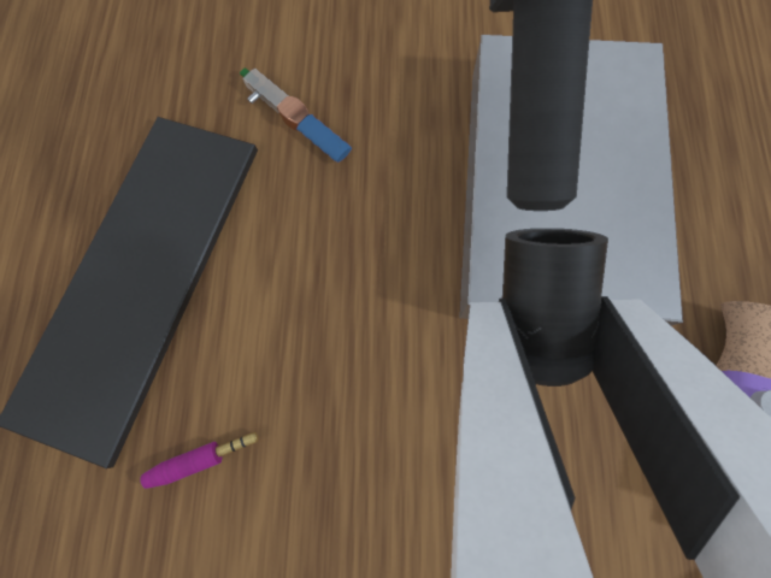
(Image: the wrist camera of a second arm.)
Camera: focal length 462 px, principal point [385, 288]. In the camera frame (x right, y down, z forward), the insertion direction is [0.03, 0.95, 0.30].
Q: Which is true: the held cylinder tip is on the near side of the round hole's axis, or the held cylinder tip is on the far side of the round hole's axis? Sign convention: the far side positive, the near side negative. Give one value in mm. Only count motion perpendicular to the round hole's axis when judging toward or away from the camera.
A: -3.9

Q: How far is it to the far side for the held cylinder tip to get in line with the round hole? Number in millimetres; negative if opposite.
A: 3.9

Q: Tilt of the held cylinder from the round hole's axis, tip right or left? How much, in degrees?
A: Right, 1 deg

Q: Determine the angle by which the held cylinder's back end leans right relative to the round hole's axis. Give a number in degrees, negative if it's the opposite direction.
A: -1
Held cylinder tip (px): [540, 207]
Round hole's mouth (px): [555, 236]
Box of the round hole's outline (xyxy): [518, 229, 594, 243]
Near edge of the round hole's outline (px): [555, 243]
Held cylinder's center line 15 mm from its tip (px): [546, 102]
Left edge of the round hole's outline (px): [518, 235]
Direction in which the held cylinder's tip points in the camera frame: [0.04, 0.95, 0.31]

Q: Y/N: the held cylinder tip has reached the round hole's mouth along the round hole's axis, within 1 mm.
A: No
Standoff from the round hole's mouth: 5.1 mm
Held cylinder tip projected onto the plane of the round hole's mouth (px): [537, 240]
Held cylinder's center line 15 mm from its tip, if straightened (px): [547, 102]
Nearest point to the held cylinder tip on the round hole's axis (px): [557, 204]
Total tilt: 1 deg
